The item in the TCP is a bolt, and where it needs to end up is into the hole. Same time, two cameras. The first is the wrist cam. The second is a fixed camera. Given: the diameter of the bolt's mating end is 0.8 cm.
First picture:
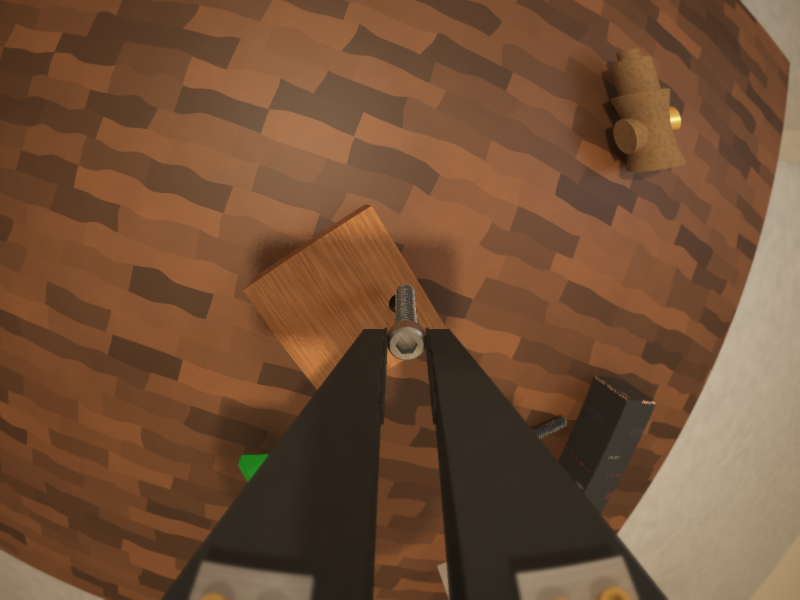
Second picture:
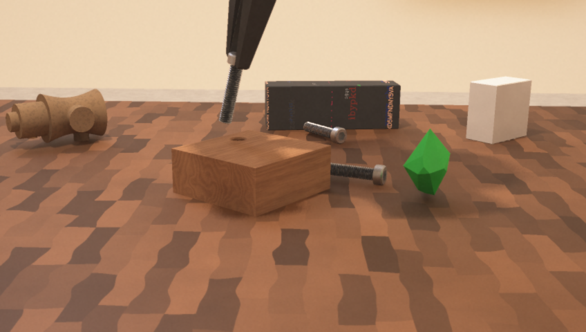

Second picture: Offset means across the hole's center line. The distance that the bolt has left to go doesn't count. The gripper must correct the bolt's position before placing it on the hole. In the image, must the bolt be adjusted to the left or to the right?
To the right
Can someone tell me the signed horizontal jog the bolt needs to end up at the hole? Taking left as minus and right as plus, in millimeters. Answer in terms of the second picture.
+7.7 mm
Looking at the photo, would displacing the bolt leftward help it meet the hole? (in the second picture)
No
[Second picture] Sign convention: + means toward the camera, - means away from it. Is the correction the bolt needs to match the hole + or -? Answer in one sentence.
The correction is -.
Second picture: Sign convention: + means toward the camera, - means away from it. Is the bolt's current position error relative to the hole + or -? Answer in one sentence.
The error is +.
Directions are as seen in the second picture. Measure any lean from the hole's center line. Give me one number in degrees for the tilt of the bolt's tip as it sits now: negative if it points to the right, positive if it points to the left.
+12°
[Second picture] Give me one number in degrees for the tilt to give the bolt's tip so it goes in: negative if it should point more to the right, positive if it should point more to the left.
-12°
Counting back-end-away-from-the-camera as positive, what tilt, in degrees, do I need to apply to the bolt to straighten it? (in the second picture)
7 degrees
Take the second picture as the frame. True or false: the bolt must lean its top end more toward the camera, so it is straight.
False
